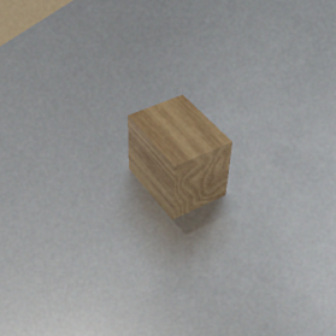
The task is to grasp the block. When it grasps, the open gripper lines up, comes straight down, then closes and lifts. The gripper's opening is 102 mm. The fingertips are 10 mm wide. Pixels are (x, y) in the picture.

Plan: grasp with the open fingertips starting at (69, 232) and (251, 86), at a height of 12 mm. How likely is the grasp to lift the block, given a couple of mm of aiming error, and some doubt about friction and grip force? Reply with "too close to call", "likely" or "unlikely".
likely
